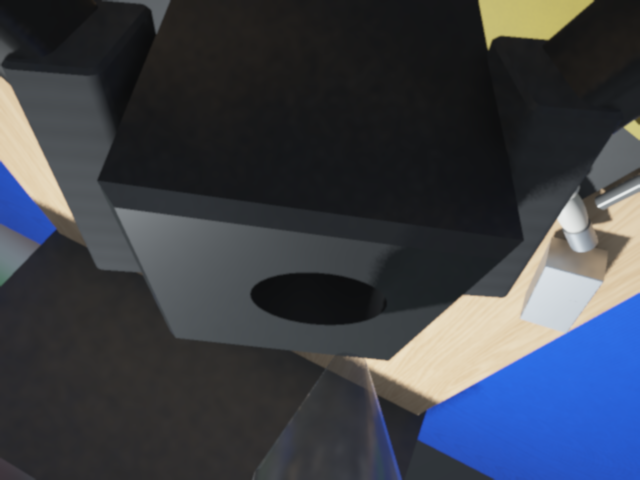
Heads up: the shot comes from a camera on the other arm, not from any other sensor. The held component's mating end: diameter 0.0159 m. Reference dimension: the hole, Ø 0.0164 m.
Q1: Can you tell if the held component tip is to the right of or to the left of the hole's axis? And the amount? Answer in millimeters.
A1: 4 mm right

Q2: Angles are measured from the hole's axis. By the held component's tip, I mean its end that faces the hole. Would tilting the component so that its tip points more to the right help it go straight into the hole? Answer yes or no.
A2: no

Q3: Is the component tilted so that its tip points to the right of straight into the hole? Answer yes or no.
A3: yes

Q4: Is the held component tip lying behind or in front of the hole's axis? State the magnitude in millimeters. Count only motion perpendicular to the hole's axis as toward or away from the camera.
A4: 4 mm behind

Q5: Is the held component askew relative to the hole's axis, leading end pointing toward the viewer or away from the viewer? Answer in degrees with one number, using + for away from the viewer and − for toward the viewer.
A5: 8.9

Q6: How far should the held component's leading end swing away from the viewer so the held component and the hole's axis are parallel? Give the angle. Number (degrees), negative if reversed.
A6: -8.9
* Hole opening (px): (318, 302)
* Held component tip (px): (350, 360)
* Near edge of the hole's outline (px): (317, 272)
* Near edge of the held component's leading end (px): (351, 353)
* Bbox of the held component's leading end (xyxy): [334, 352, 366, 367]
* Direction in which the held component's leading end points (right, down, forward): [0.19, -0.76, 0.62]
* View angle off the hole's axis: 68.1 deg
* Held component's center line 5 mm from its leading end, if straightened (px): (348, 403)
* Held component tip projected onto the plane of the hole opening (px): (351, 317)
